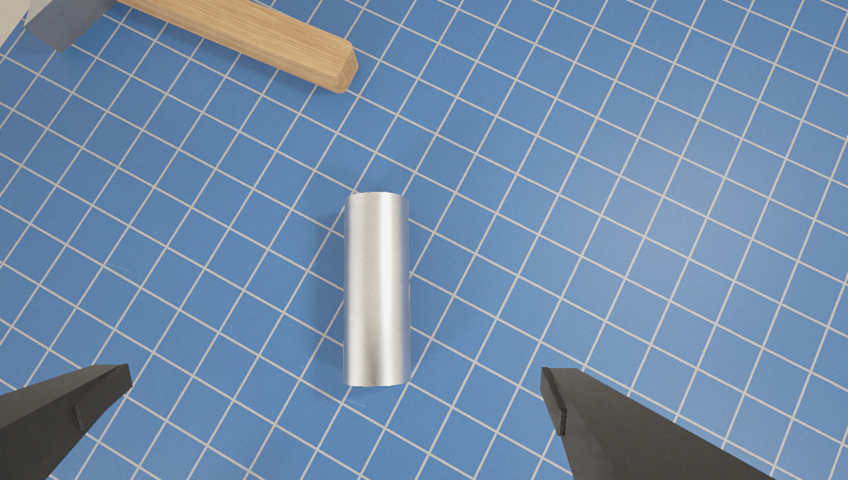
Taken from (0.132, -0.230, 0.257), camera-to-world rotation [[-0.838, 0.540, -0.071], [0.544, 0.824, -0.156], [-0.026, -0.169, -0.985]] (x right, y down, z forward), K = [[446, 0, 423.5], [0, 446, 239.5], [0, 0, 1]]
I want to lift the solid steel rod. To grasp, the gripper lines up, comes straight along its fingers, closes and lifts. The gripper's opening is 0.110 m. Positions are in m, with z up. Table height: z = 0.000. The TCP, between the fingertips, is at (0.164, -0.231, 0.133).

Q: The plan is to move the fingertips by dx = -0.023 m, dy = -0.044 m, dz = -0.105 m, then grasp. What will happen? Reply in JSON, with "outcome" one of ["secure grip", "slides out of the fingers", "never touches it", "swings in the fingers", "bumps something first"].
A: {"outcome": "slides out of the fingers"}
